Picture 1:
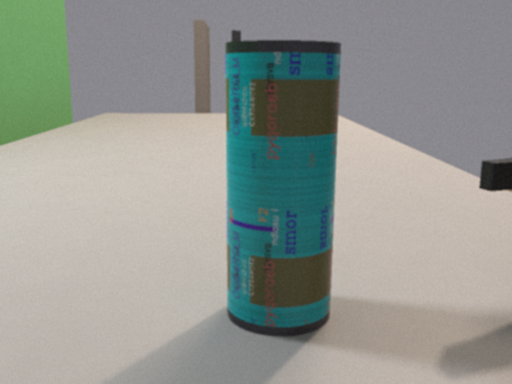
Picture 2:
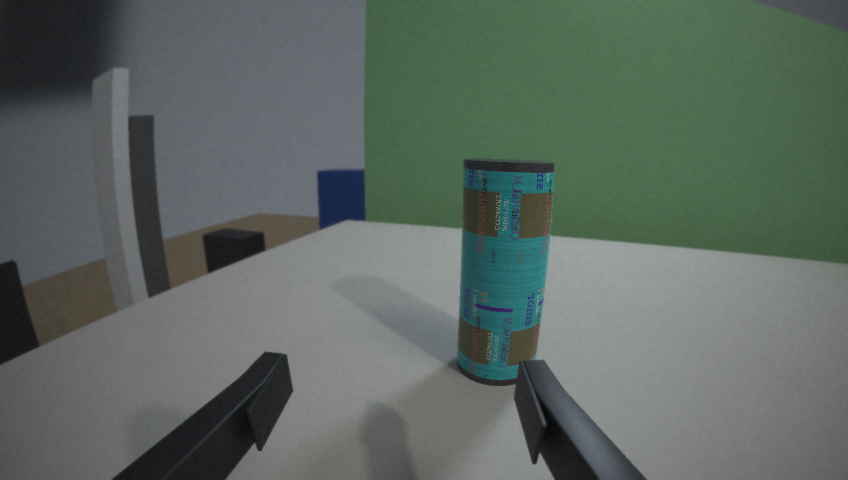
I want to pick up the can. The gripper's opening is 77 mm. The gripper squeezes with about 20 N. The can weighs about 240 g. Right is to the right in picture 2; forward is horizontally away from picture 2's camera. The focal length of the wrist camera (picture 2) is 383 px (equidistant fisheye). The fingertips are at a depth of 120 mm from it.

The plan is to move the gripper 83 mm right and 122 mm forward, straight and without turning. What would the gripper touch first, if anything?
The can
